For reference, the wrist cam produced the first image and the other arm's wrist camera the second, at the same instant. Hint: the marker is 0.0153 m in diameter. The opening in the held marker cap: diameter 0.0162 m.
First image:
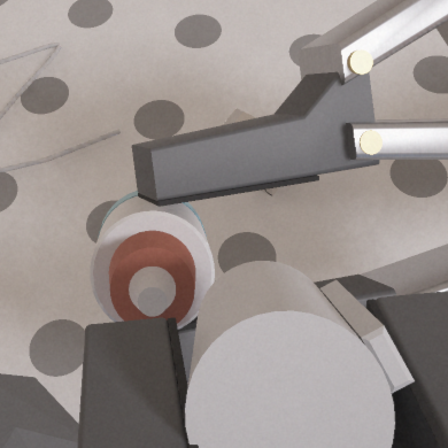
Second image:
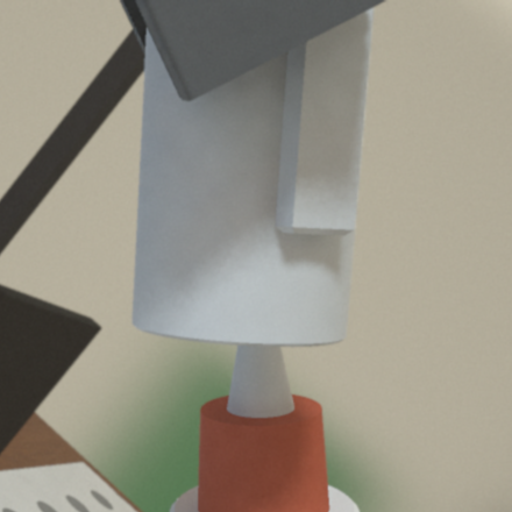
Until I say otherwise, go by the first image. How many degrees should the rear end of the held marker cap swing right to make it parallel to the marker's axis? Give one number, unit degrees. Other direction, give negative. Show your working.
Leading end at [264, 328]
30 mm back along its center line: [277, 374]
If it were straight, that would be at [296, 400]
The difference has a component of 19.1 px left
At about 8.69 px/mm, that's 19.1 / 8.69 = 2.2 mm
Its rear end leans asin(2.2 / 30) = 4° that way, so its leading end points right
So: 4
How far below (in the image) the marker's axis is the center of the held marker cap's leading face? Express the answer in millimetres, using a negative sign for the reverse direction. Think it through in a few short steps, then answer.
Leading end at [264, 328], marker at [152, 301]
Gap along the axis ≈ 4.5 mm
Pushed straight on, it lands at [260, 320]
Its miss has a component of 18.5 px down in the image
Scale that way ≈ 6.5 px/mm
Offset = 18.5 / 6.5 = 2.8 mm
So: 2.8
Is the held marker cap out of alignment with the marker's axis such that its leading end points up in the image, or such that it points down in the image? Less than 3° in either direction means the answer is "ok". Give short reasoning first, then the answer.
Leading end at [264, 328]
30 mm back along its center line: [277, 374]
If it were straight, that would be at [296, 400]
The difference has a component of 25.3 px up in the image
At about 8.61 px/mm, that's 25.3 / 8.61 = 2.9 mm
Its rear end leans asin(2.9 / 30) = 6° that way, so its leading end points down in the image
So: Down
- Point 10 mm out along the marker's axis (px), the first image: [152, 319]
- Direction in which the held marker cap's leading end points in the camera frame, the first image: [0.08, 0.07, 0.99]
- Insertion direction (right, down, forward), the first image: [0.00, -0.03, 1.00]
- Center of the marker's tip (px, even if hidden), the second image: [258, 340]
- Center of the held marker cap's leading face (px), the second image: [237, 331]
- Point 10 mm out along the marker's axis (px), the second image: [256, 251]
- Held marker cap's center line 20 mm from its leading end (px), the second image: [252, 112]
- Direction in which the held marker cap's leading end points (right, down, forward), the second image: [-0.05, 0.99, 0.15]
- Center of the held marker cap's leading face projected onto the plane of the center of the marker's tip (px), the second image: [238, 377]
